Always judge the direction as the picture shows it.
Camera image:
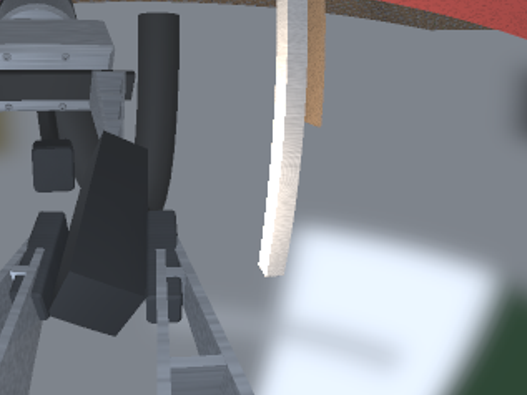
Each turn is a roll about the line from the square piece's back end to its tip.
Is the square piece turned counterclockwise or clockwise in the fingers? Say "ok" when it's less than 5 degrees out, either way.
clockwise
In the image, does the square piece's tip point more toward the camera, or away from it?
away
